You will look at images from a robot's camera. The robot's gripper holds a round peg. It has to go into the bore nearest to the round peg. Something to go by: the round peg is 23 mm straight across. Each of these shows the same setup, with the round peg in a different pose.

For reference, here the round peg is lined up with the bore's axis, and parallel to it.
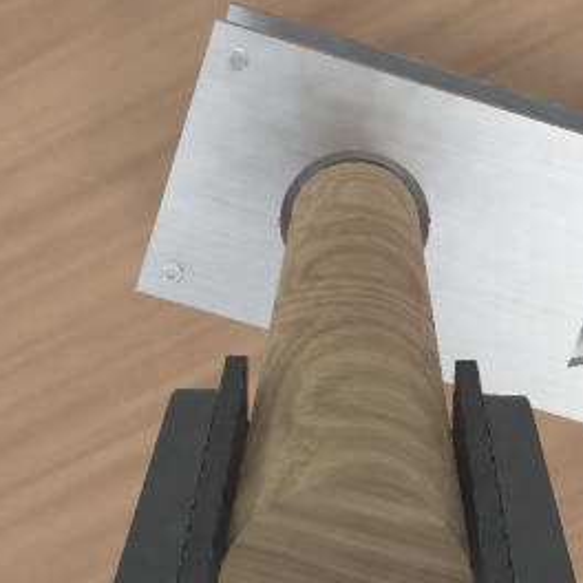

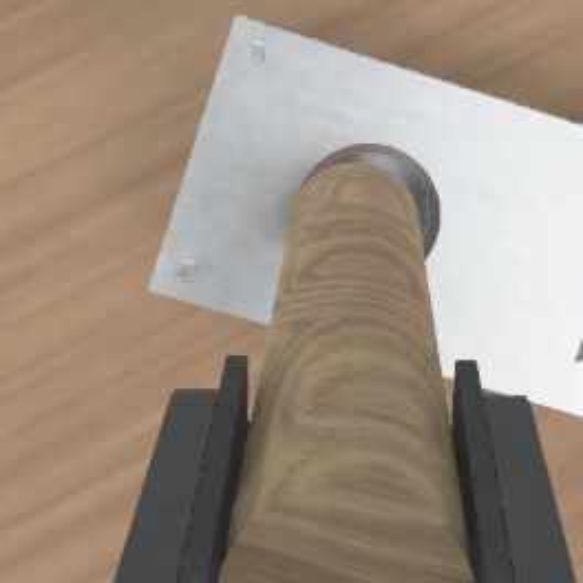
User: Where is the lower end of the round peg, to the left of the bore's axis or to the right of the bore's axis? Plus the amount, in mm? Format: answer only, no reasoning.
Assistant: 2.7 mm left
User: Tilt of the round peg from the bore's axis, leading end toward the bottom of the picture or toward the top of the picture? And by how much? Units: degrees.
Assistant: 8° up
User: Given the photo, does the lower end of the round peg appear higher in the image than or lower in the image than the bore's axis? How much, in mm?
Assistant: 0.4 mm lower
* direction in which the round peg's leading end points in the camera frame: [-0.01, -0.18, 0.98]

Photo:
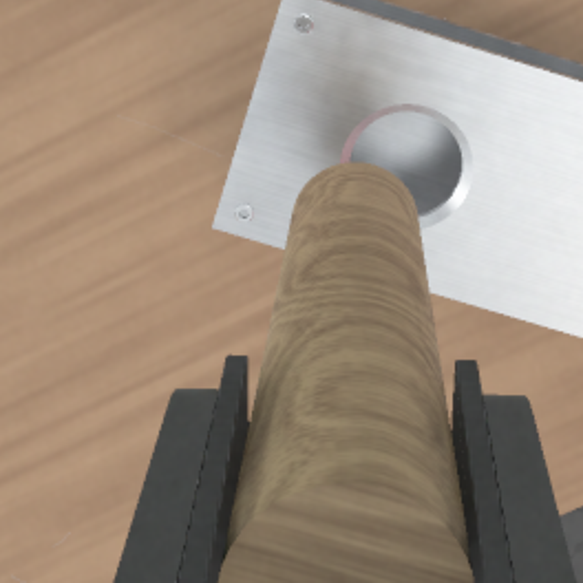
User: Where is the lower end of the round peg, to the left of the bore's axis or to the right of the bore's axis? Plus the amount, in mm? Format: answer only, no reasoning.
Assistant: 10.4 mm left
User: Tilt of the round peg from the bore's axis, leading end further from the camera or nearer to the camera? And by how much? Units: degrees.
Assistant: 2° further
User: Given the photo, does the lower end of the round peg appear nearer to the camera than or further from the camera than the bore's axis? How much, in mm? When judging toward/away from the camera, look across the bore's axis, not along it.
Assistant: 1.1 mm further
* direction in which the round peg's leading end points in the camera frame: [-0.01, -0.18, 0.98]

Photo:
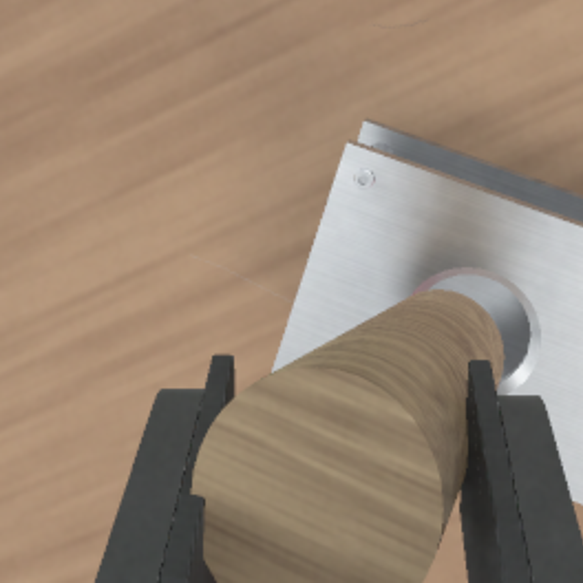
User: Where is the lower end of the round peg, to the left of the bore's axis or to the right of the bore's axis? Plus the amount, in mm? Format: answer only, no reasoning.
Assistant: 4.8 mm left
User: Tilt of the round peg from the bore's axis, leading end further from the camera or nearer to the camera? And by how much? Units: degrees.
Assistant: 16° further
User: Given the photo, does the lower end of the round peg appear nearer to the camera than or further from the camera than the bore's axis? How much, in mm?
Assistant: 1.4 mm nearer
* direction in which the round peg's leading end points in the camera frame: [0.18, 0.15, 0.97]
